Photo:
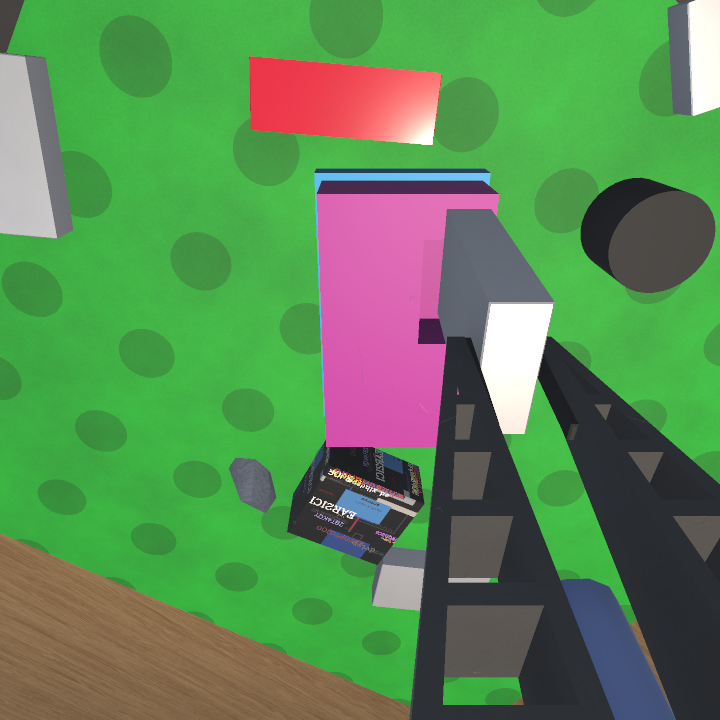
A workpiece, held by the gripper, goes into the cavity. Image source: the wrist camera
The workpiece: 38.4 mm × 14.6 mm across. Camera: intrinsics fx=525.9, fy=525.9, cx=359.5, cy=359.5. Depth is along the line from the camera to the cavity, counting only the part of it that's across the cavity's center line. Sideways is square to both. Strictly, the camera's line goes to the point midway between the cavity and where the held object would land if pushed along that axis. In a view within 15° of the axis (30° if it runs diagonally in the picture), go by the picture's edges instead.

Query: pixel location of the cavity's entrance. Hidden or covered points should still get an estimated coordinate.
[446, 294]
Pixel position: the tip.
[462, 263]
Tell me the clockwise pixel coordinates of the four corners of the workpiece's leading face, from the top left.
[447, 209], [489, 209], [475, 310], [438, 310]
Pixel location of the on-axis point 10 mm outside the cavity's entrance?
[449, 304]
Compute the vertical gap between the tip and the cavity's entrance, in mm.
19
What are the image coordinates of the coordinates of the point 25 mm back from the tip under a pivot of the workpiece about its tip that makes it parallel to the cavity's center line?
[476, 288]
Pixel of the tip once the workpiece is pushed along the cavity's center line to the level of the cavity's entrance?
[454, 248]
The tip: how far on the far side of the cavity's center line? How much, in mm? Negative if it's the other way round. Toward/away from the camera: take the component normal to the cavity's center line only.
-16
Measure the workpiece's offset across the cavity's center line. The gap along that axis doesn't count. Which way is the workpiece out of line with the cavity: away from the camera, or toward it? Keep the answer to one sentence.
It is out of line toward the camera.
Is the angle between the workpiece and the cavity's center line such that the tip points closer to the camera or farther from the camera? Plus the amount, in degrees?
4° closer
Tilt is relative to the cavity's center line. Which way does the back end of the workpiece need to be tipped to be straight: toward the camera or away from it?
The back end needs to be tipped toward the camera.
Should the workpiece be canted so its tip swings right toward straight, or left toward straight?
Left
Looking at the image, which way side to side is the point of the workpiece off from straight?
Right
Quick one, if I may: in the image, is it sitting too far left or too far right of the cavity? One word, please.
right
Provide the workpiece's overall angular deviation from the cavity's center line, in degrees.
5
